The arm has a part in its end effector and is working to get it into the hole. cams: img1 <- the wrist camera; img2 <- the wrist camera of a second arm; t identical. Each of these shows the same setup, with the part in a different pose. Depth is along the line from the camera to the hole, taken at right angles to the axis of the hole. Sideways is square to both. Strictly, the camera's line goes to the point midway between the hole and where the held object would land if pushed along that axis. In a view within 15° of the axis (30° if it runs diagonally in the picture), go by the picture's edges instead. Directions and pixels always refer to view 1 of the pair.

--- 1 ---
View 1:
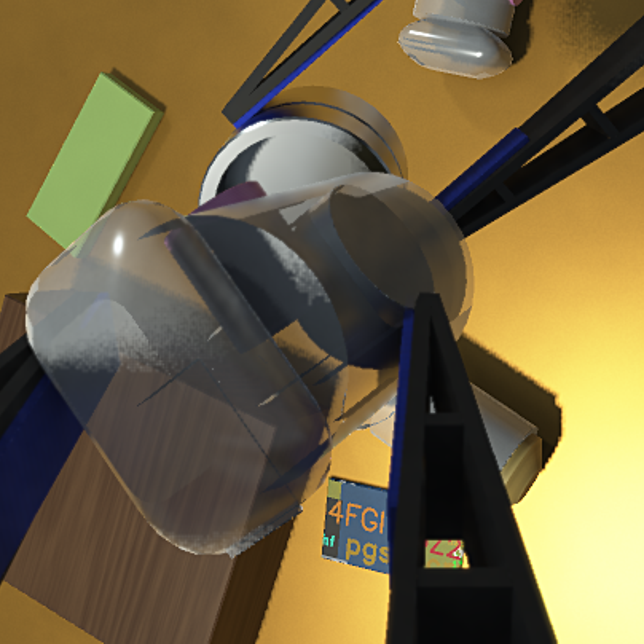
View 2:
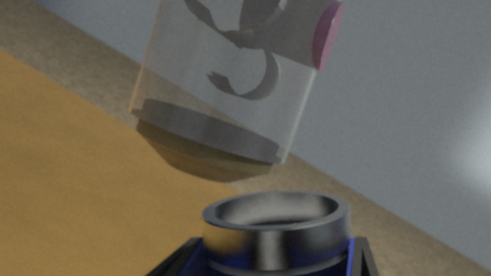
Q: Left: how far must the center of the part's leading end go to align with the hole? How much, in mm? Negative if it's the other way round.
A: 16.8

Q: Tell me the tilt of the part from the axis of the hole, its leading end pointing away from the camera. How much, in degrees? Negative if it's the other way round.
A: 5.7
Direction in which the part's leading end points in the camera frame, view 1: [0.33, -0.15, 0.93]
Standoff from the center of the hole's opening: 10.4 mm

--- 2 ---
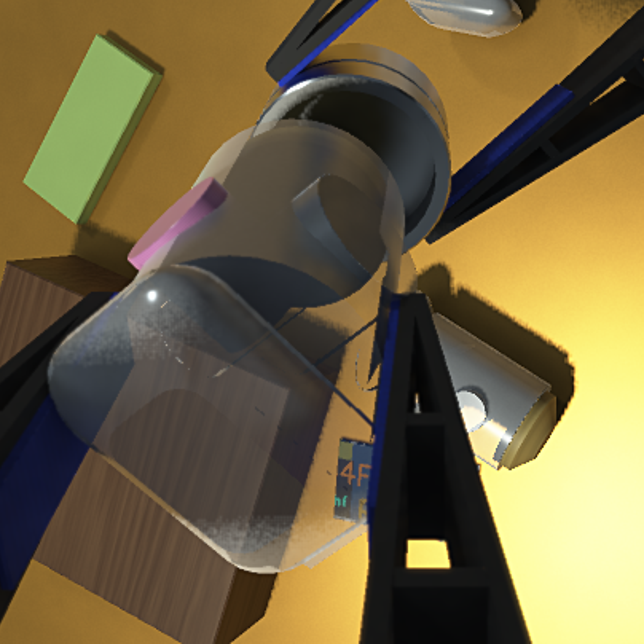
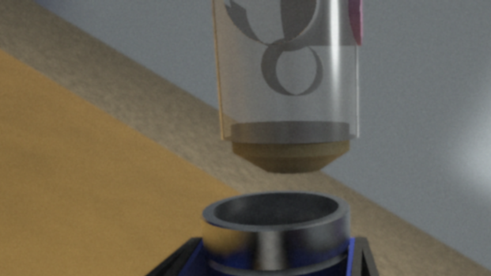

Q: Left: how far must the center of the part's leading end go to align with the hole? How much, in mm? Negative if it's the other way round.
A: -5.6

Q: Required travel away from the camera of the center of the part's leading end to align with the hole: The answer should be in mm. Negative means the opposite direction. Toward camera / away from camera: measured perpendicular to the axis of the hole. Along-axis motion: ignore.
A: -2.4

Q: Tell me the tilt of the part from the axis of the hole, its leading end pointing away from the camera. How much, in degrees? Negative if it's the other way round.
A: -2.1
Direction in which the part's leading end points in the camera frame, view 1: [0.01, -0.41, 0.91]
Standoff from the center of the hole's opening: 7.9 mm

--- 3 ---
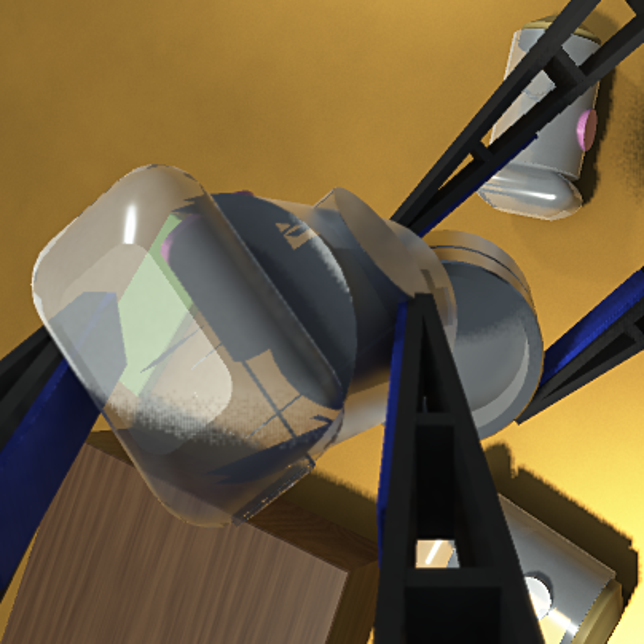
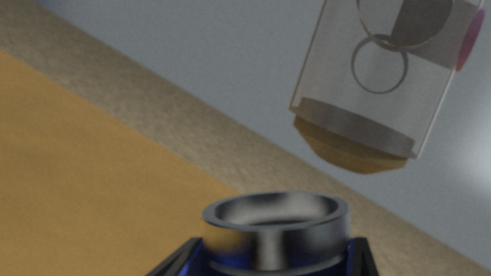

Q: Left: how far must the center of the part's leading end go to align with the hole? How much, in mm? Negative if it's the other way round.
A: -12.8

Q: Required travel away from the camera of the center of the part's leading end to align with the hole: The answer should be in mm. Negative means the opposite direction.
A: 9.1

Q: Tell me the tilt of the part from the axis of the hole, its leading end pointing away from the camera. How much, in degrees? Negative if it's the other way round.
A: 13.8
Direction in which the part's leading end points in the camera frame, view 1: [0.25, 0.06, 0.97]
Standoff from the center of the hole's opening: 10.1 mm

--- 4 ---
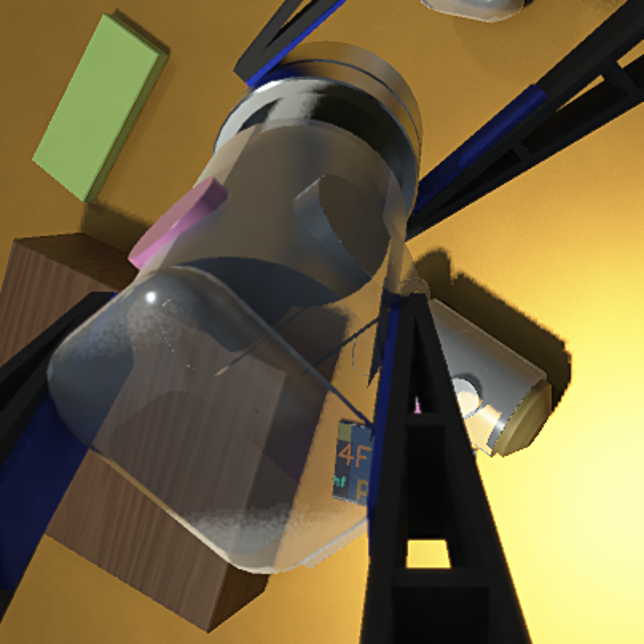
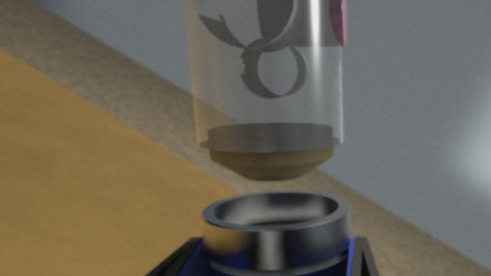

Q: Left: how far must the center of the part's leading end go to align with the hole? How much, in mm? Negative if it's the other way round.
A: 0.1

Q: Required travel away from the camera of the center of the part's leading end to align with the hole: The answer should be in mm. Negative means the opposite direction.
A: -0.3

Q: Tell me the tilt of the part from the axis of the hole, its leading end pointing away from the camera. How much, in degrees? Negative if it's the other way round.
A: -0.3
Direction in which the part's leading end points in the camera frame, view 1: [0.01, -0.42, 0.91]
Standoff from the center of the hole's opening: 7.5 mm

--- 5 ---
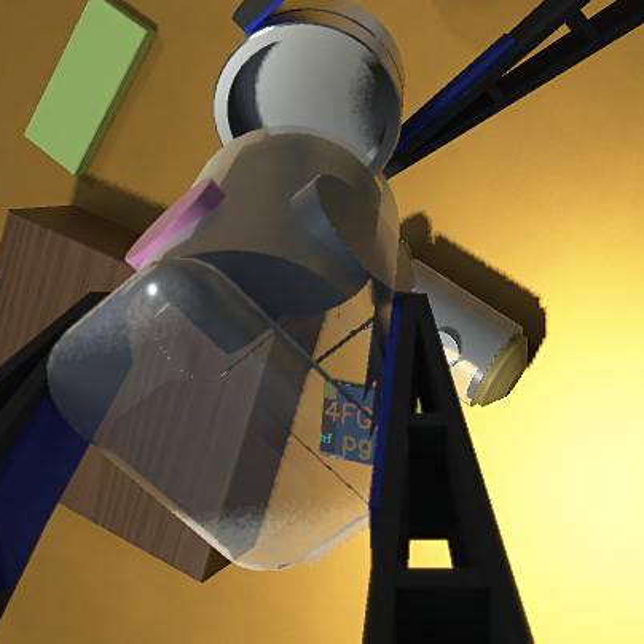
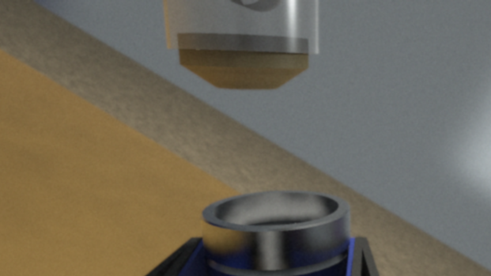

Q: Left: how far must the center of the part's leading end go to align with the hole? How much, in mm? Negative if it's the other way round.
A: 3.7

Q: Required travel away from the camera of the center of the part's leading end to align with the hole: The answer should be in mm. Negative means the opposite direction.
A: -4.9

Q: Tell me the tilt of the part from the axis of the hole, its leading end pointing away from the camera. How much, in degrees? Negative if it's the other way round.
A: 2.0
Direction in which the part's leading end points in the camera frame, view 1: [-0.01, -0.38, 0.92]
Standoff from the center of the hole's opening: 27.1 mm

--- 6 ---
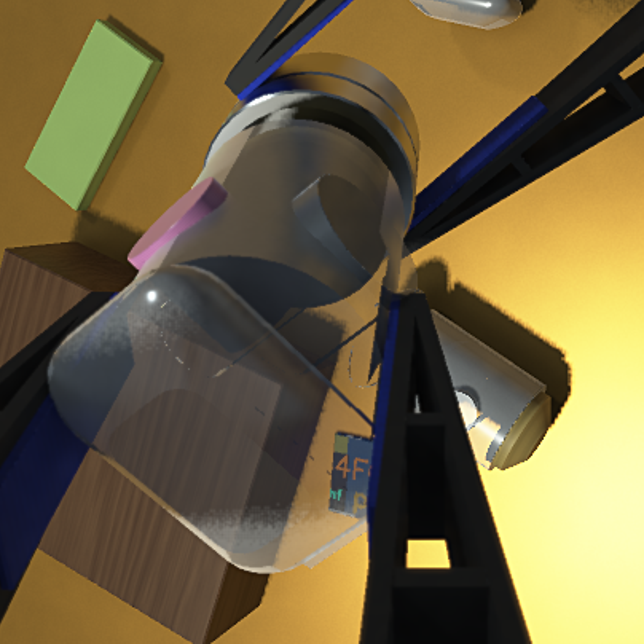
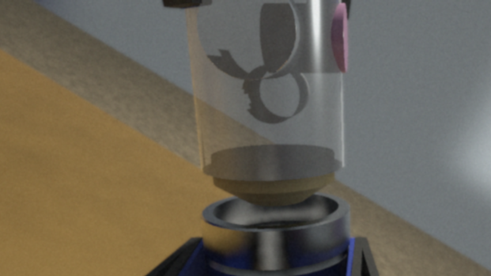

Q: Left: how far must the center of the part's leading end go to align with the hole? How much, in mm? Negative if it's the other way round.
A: 0.0

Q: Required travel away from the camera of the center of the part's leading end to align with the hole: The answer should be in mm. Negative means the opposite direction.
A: 0.0

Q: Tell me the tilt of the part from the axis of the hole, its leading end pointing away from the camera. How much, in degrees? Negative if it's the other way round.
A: 0.0
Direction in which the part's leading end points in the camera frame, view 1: [0.01, -0.41, 0.91]
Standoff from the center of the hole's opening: 2.0 mm
